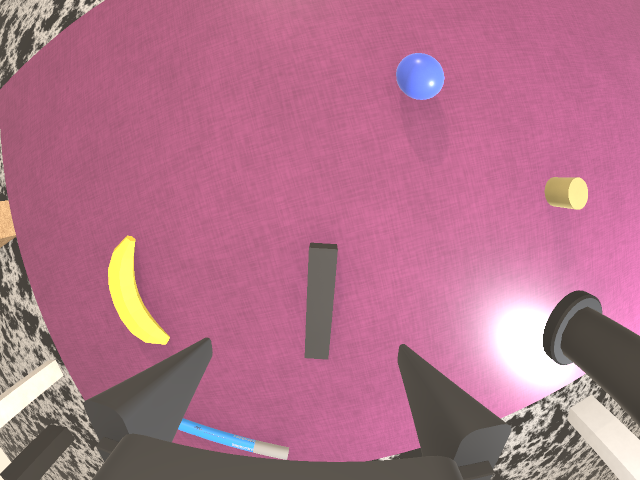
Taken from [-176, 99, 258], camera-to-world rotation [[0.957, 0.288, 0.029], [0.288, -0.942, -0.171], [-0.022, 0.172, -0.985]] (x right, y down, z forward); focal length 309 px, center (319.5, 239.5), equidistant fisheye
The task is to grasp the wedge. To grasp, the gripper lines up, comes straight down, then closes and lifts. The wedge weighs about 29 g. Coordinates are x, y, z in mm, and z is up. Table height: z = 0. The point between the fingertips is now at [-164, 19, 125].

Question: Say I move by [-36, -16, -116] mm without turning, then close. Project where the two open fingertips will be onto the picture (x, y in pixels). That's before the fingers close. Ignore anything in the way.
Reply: [216, 285] and [322, 289]

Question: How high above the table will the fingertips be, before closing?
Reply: 9 mm

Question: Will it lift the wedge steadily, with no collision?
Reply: No.
